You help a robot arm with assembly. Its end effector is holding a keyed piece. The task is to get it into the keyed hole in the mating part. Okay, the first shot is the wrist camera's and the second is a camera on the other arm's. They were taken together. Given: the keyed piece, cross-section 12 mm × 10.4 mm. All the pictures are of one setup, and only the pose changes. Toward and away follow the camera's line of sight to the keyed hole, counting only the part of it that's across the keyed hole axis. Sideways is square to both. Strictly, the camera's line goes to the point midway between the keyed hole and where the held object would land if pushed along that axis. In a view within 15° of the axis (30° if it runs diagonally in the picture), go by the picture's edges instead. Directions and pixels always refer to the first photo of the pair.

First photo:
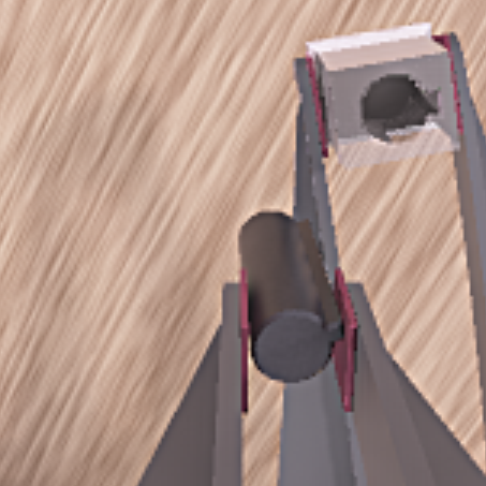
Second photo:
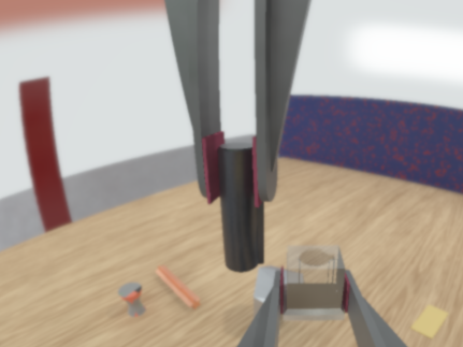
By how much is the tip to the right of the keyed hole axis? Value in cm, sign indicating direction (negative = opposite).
-2.61

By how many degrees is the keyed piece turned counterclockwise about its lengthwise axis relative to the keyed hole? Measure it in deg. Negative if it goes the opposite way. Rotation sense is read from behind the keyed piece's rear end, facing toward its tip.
10.5

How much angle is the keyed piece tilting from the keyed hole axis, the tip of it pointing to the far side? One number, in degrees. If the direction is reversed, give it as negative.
-1.4

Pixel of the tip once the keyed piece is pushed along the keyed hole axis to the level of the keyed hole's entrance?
(268, 225)

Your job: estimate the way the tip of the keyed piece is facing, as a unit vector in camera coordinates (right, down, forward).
[-0.03, -0.24, 0.97]

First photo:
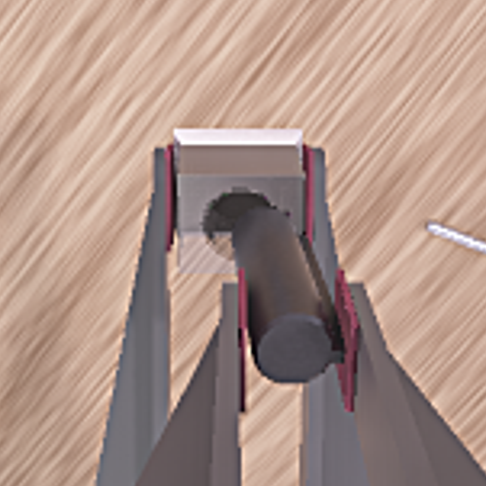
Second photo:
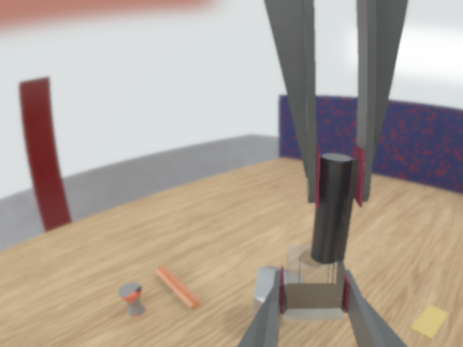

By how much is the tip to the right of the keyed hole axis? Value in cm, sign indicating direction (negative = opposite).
0.33

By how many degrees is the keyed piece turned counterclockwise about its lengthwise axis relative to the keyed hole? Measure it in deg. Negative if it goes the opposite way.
-9.8

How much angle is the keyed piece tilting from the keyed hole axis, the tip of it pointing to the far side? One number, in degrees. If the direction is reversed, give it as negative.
-2.2

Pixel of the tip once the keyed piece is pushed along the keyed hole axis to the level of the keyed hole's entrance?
(262, 234)

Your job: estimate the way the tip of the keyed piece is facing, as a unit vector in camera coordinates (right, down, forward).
[-0.07, -0.27, 0.96]

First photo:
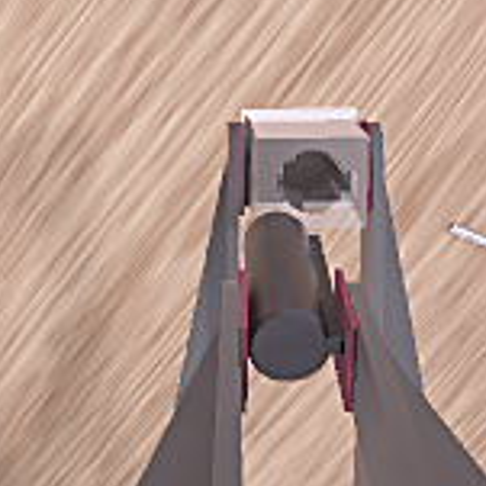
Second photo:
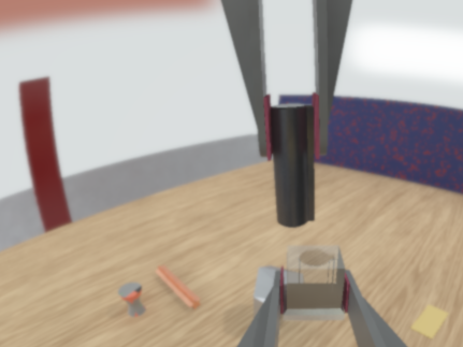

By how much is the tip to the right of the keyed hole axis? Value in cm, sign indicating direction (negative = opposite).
-0.92

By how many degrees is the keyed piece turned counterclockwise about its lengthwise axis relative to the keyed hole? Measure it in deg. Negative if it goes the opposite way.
-0.3

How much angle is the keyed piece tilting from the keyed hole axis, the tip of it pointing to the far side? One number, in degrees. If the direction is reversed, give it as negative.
-2.7

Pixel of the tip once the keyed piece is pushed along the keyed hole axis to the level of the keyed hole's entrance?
(267, 212)

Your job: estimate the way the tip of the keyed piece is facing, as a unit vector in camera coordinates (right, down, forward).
[0.01, -0.23, 0.97]

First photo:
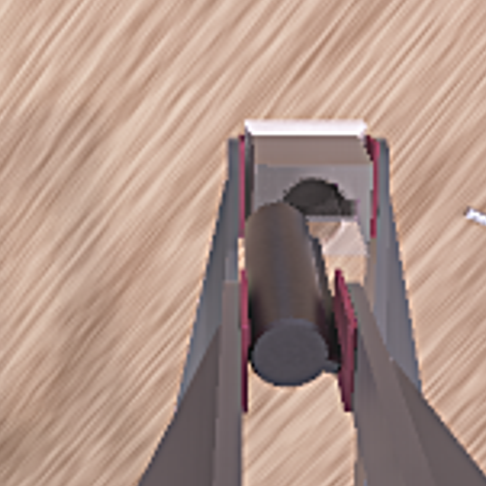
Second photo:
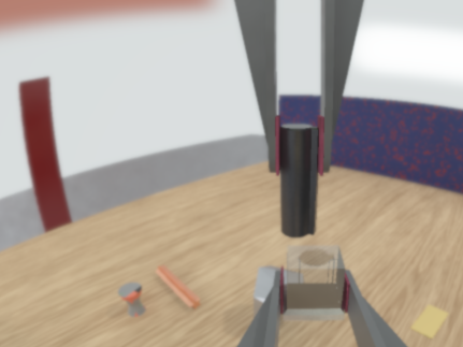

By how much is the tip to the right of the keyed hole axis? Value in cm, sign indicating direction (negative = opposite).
-0.66

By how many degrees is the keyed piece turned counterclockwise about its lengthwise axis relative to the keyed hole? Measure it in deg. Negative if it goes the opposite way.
-18.2

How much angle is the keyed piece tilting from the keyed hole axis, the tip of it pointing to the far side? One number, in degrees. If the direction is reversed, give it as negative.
-2.8

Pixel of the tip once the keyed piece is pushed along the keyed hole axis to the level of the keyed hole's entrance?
(273, 209)

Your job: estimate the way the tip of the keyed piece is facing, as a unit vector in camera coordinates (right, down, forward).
[0.00, -0.30, 0.95]

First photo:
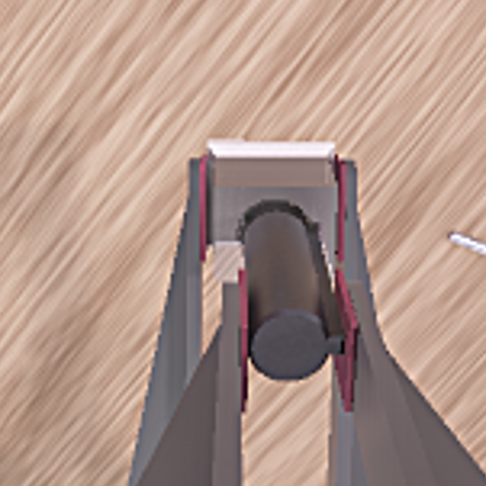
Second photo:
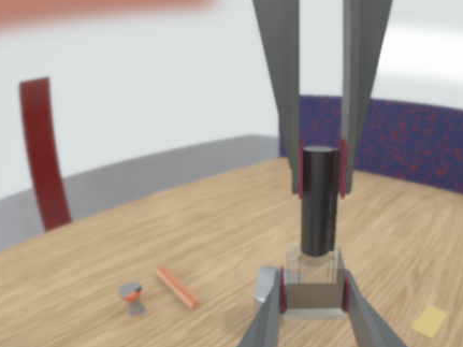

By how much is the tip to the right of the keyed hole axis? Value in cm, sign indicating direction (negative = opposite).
0.00

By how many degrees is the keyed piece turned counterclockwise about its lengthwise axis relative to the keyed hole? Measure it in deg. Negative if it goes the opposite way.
0.0

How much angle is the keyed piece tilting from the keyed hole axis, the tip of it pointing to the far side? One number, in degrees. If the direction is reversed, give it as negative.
0.0

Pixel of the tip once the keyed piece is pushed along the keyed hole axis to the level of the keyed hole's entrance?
(275, 235)

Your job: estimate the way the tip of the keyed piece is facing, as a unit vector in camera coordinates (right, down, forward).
[0.01, -0.23, 0.97]

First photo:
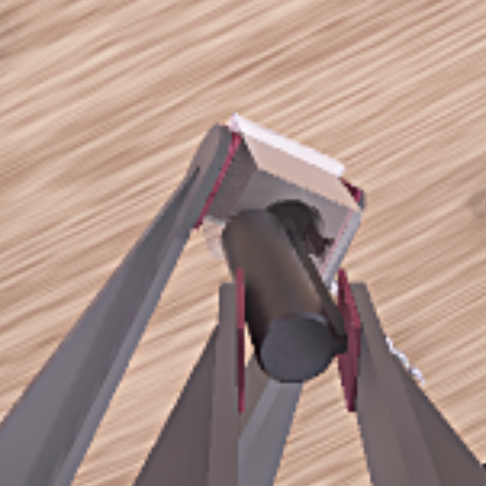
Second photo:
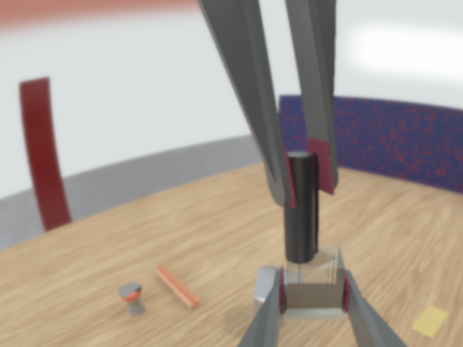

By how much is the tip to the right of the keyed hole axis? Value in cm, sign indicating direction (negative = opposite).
-0.53

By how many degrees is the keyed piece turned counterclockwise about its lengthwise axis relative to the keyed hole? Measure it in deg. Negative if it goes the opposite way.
26.9

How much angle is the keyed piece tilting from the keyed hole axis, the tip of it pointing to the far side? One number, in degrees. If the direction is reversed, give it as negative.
2.4

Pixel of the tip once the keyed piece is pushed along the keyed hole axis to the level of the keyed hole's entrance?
(251, 235)

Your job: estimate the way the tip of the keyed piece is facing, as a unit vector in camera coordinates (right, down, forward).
[-0.12, -0.25, 0.96]
